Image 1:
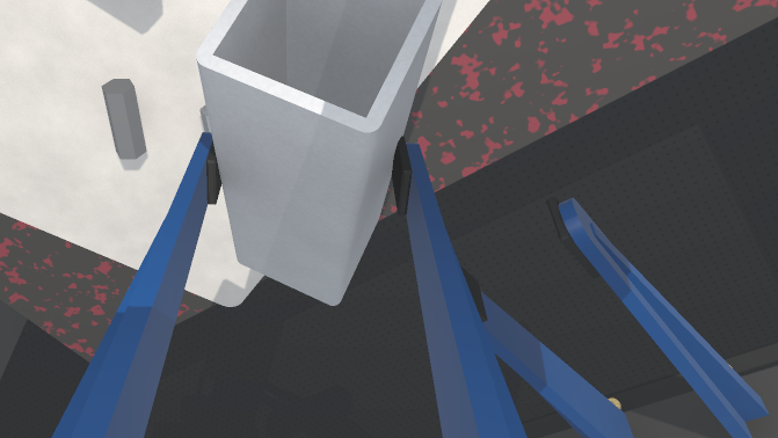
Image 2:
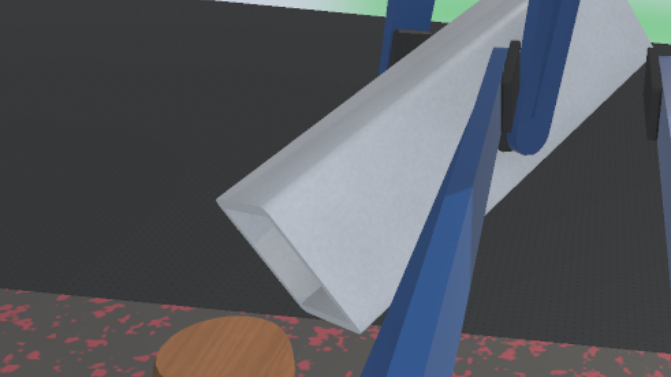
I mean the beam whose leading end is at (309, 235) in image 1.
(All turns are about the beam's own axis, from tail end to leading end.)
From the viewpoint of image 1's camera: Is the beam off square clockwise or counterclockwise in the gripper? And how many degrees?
Clockwise, 22 degrees
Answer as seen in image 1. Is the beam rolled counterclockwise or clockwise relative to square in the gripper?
Clockwise
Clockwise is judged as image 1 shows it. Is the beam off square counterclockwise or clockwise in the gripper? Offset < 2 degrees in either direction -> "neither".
Clockwise
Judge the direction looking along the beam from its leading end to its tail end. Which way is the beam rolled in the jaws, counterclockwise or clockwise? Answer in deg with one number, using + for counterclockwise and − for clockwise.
22
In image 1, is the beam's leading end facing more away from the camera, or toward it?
Away
